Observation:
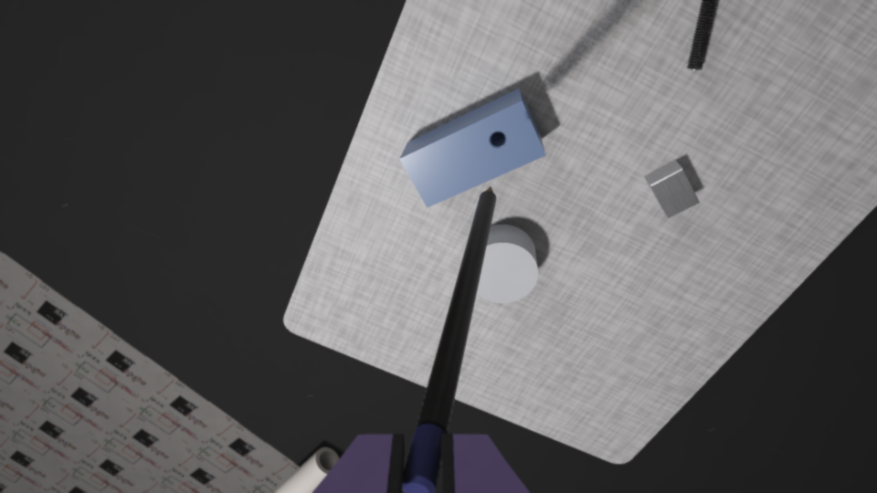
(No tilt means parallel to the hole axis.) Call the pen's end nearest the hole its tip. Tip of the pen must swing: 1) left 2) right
1
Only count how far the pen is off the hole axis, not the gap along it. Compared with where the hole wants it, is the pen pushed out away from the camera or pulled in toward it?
Pushed out
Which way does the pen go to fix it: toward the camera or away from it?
Toward the camera, 4.7 mm.
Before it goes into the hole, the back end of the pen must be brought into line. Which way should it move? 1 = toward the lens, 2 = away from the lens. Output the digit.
1
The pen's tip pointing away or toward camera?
toward
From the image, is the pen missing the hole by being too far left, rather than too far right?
Yes
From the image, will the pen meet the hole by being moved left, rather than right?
No
